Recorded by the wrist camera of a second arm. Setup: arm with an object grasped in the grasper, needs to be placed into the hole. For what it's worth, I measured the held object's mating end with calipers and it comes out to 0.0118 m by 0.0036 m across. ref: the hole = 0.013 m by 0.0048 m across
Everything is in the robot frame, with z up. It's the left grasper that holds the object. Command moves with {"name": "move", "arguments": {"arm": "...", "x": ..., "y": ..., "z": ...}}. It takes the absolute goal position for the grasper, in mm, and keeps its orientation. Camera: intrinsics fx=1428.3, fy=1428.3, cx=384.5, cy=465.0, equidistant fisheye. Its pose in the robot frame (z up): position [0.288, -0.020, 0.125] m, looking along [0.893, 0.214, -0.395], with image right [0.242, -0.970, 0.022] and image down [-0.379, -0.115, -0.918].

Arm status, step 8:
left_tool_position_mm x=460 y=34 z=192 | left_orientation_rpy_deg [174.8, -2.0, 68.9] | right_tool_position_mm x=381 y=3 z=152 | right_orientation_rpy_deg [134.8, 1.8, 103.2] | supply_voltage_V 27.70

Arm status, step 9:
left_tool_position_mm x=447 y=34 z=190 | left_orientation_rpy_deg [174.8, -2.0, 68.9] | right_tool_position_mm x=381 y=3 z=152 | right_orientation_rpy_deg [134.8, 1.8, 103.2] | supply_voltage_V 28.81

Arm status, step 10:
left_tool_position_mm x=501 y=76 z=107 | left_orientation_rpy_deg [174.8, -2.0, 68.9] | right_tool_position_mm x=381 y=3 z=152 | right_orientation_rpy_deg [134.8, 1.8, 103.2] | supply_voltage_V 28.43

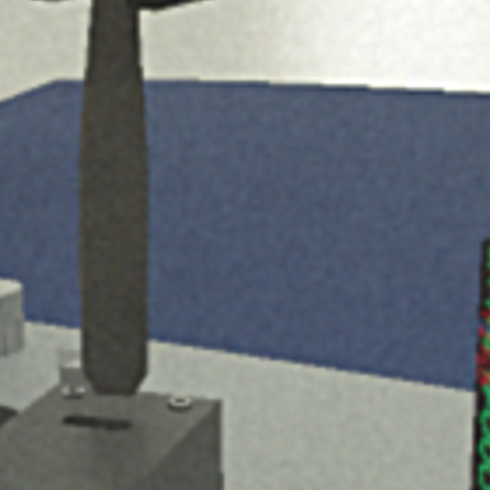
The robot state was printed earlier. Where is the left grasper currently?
x=501 y=76 z=107
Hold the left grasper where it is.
{"name": "move", "arguments": {"arm": "left", "x": 501, "y": 76, "z": 107}}
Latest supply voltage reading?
28.43 V
